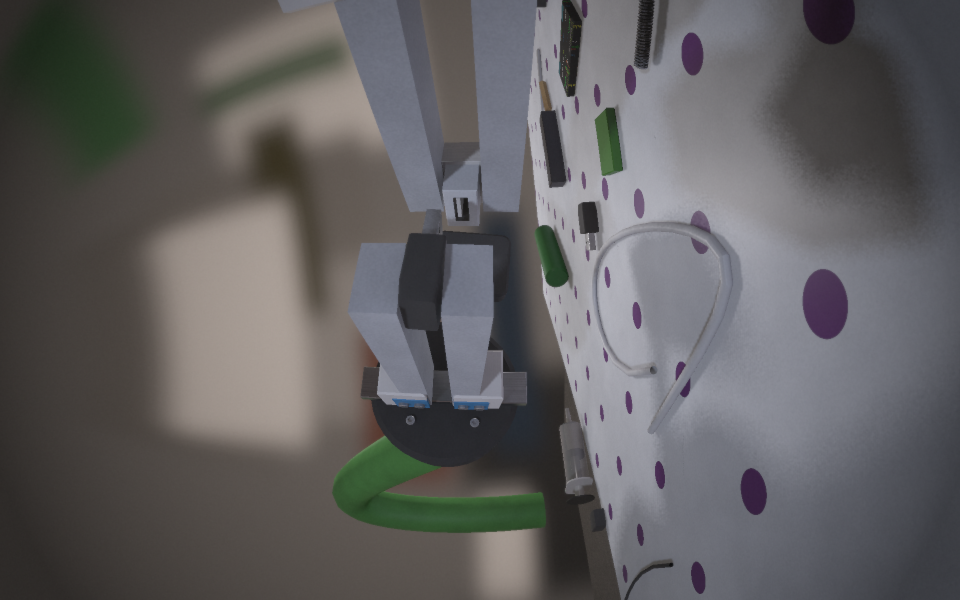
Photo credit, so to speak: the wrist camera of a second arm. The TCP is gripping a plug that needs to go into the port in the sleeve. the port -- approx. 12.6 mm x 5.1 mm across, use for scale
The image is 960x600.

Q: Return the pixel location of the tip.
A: (435, 222)
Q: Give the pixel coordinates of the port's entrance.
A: (461, 209)
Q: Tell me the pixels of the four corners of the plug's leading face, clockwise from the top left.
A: (426, 208), (441, 208), (442, 235), (429, 234)
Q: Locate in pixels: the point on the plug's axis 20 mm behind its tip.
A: (425, 274)
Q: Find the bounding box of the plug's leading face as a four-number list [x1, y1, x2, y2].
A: [426, 208, 442, 235]
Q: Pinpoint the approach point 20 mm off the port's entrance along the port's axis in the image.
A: (457, 257)
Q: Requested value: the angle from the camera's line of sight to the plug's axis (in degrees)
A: 47°
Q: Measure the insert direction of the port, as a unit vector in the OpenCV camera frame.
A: [0.04, -0.89, 0.46]
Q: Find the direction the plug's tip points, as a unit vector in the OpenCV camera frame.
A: [0.06, -0.85, 0.52]
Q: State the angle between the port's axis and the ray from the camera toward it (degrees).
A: 49°
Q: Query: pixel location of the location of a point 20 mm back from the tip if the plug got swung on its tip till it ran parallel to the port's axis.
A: (427, 277)
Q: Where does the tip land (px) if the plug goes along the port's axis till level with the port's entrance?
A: (439, 192)
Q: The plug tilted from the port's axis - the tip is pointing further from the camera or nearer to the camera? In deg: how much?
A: Further, 4°
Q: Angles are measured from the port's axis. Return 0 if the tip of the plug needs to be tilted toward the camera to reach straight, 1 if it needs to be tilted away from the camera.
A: 0
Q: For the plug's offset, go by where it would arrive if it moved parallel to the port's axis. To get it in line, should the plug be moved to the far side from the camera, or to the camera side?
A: To the far side from the camera, 7.3 mm.
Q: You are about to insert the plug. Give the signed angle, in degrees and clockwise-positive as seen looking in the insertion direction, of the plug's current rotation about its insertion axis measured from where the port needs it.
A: +4°
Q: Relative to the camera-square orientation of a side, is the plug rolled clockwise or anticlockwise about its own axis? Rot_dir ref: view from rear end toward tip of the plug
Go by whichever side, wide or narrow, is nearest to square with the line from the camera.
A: Anticlockwise
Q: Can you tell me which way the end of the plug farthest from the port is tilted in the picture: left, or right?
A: Left
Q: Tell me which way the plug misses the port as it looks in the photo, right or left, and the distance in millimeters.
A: Left, 8.1 millimeters
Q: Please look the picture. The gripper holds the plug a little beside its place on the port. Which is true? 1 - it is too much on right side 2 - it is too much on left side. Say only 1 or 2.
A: 2
